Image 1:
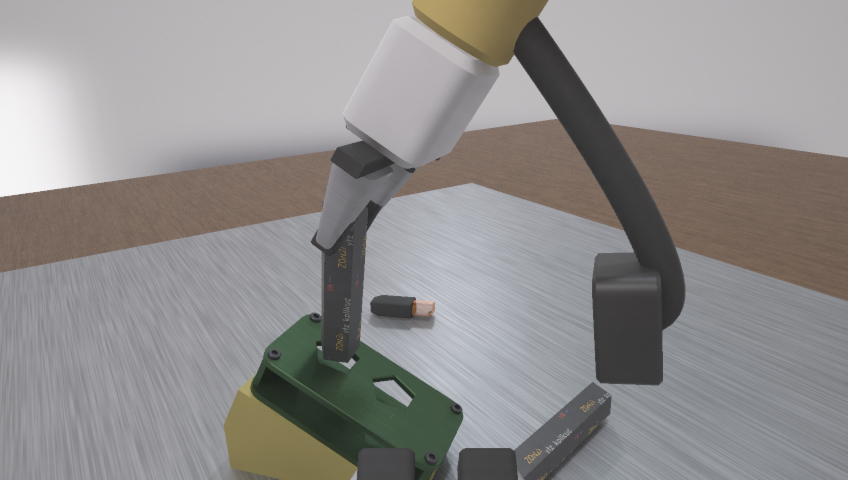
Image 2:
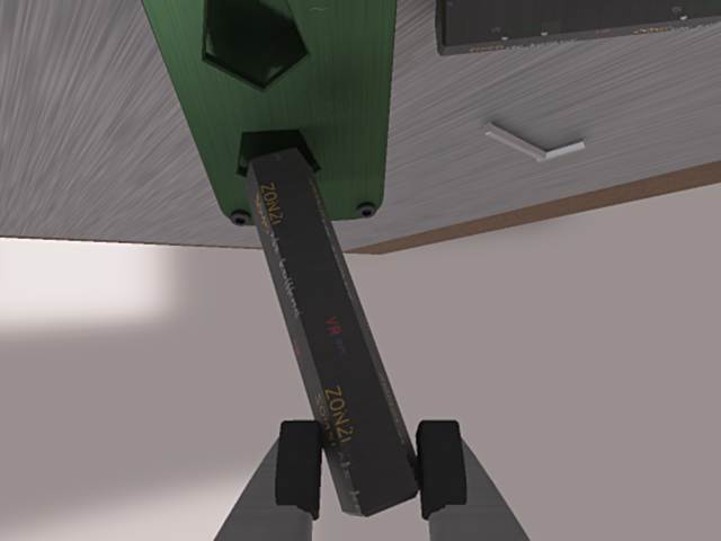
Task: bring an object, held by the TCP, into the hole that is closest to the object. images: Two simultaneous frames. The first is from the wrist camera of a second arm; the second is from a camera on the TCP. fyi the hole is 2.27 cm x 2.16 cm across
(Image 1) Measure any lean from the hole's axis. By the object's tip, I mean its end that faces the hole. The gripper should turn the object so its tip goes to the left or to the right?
So the tip goes to the left.
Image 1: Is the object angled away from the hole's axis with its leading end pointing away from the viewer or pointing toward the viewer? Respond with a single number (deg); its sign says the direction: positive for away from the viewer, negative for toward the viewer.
12
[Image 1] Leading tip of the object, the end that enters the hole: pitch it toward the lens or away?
Toward the lens
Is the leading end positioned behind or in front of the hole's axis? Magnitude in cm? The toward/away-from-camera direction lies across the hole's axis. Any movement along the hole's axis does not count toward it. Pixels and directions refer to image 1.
0.02 cm behind
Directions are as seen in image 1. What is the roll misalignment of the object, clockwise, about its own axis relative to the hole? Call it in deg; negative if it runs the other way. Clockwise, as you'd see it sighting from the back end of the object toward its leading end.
0
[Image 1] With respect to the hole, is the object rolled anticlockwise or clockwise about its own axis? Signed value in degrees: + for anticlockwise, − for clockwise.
0
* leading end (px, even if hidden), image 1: [339, 350]
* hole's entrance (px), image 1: [336, 354]
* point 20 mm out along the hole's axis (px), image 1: [351, 325]
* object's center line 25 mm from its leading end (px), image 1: [340, 314]
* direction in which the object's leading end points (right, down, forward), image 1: [-0.10, 0.79, 0.61]
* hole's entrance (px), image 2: [277, 160]
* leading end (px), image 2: [276, 168]
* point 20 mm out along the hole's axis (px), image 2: [275, 215]
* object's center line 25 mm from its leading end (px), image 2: [303, 248]
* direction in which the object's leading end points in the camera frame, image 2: [-0.33, -0.89, 0.31]
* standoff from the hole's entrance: 0.29 cm
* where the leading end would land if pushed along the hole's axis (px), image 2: [276, 160]
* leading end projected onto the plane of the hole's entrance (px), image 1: [336, 354]
